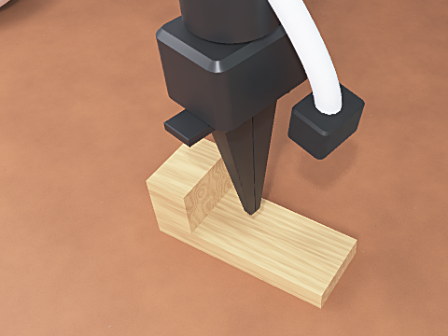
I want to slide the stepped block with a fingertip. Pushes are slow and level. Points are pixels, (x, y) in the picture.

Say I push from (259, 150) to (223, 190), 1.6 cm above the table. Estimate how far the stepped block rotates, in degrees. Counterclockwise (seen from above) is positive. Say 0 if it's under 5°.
12
